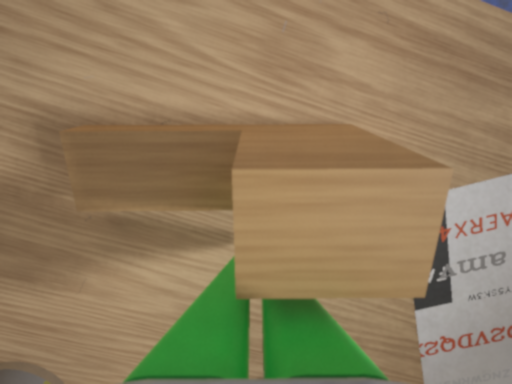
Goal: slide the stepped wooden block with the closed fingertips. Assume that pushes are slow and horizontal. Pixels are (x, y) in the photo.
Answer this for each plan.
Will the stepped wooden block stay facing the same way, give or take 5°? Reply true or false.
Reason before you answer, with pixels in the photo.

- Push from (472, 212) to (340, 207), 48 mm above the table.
Center of mass: (263, 180)
The line of the push goes through the center of mass.
That leaves almost no lever to turn it.
Answer: true
